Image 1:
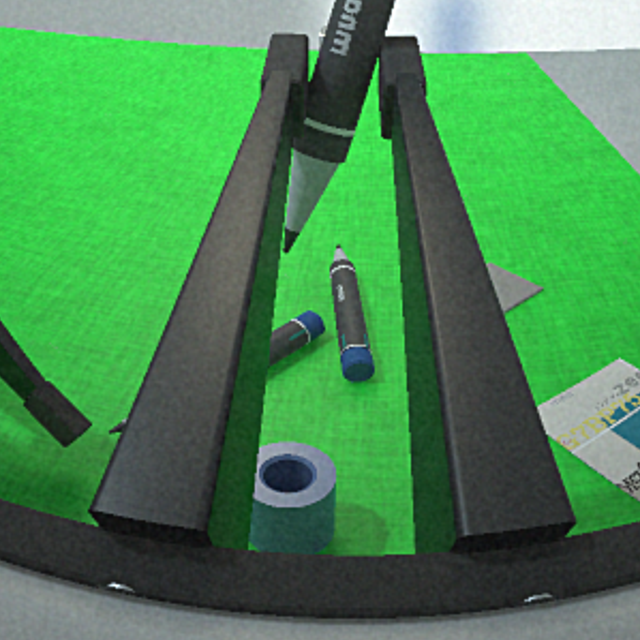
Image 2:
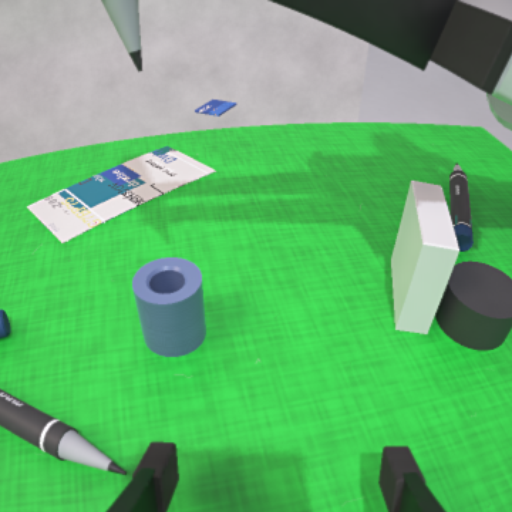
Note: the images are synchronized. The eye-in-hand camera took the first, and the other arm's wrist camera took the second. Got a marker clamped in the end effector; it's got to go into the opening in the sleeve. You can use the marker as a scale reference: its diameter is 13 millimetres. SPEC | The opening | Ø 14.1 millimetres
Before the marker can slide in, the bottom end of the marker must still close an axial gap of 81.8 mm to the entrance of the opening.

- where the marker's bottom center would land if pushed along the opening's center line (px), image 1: (290, 471)
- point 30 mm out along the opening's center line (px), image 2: (158, 214)
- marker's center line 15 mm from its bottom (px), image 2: (127, 24)
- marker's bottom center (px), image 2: (140, 71)
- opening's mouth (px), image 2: (166, 279)
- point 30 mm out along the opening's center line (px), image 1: (285, 408)
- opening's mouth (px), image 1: (287, 473)
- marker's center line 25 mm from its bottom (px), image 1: (317, 155)
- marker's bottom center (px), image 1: (285, 252)
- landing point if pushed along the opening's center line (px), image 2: (164, 278)

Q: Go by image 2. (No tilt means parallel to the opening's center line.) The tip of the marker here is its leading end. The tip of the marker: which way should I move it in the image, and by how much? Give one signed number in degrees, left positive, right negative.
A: 10°

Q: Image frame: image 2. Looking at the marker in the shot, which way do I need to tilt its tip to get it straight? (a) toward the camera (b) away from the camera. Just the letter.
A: b

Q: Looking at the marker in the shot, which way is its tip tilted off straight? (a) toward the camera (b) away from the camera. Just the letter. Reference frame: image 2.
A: a
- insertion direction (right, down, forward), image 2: [-0.04, 0.66, 0.75]

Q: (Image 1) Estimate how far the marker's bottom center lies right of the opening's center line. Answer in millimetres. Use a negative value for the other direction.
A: +0.7
